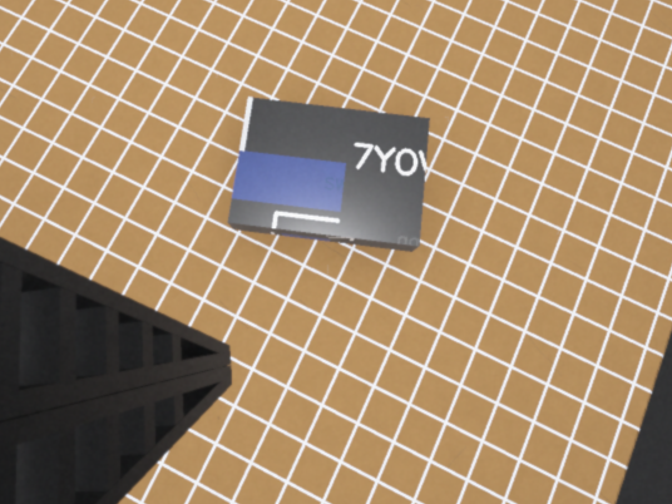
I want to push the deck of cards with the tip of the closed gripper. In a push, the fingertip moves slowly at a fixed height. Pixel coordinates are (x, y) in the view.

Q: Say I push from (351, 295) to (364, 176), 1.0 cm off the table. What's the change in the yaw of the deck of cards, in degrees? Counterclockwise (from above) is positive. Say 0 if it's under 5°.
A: 24
